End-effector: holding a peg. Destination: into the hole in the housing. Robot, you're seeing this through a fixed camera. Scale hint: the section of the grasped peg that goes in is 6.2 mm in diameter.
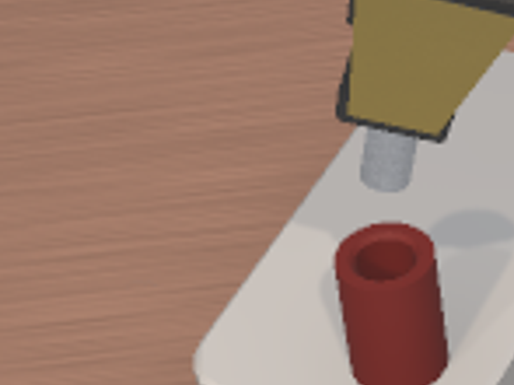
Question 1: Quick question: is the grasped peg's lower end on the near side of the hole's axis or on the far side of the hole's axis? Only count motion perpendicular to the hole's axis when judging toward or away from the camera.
Near side
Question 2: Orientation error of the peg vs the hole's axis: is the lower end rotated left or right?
Left
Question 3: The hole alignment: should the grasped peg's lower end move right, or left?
Left
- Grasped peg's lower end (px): (384, 177)
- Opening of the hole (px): (384, 256)
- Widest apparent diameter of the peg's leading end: 51 px
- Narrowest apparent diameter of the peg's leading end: 30 px
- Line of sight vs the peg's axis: 53°
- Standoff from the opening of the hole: 15 mm
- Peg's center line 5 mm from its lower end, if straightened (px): (380, 146)
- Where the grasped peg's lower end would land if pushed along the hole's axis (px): (398, 267)
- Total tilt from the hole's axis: 14°
